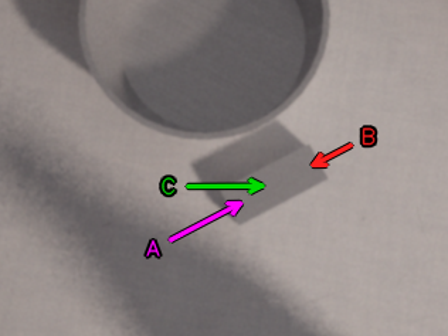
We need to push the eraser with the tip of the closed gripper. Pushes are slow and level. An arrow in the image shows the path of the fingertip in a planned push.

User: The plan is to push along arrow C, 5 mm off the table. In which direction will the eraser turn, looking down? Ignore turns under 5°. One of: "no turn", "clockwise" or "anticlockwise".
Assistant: anticlockwise
